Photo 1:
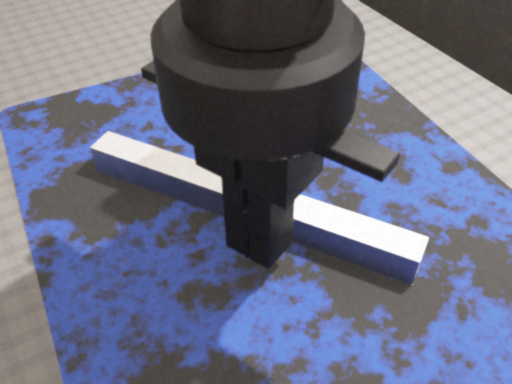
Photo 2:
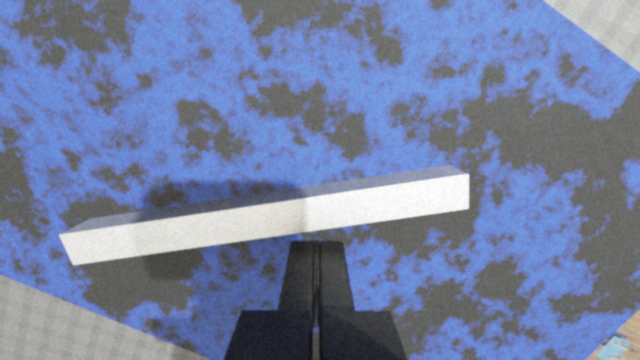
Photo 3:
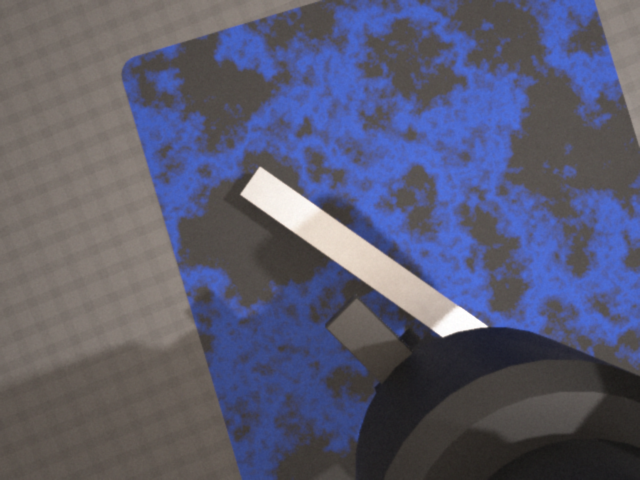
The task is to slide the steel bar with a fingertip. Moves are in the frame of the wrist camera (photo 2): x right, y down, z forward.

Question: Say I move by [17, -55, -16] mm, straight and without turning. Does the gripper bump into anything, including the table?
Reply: Yes

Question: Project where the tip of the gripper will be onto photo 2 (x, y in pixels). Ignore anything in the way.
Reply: [351, 155]

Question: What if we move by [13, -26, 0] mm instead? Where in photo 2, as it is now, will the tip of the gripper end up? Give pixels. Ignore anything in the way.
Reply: [340, 212]
